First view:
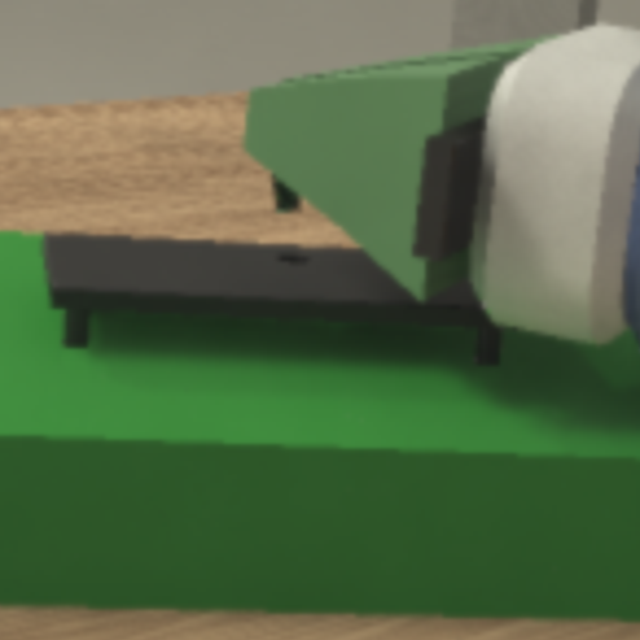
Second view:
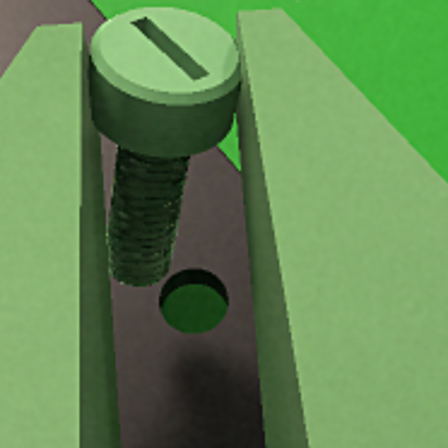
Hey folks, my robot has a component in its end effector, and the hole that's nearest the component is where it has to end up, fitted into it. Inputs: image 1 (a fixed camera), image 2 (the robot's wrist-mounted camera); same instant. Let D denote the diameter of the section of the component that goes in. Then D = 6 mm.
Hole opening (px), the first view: (293, 258)
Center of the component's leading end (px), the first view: (288, 211)
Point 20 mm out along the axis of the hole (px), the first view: (302, 162)
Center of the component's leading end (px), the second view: (137, 262)
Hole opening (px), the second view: (193, 300)
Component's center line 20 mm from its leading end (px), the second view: (163, 87)
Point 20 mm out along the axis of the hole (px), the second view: (189, 212)
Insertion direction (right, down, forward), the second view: [0.00, 0.48, 0.88]
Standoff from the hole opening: 11 mm
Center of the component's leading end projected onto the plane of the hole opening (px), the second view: (144, 305)
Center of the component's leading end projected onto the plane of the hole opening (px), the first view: (283, 263)
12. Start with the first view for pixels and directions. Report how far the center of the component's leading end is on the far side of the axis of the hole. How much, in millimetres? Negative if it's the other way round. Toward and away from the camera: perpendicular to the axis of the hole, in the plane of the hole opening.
-4
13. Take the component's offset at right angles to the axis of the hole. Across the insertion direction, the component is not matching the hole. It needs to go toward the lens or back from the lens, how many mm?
Back from the lens, 4 mm.
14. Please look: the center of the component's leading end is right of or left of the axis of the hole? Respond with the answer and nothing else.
Left
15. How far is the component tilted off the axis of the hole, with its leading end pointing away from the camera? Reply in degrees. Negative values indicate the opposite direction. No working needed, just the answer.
-16.9
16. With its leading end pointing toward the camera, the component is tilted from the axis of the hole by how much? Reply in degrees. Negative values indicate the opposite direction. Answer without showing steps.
+16.9
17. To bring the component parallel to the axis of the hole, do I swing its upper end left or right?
Right
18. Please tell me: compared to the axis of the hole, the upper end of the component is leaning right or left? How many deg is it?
Left, 12.2°
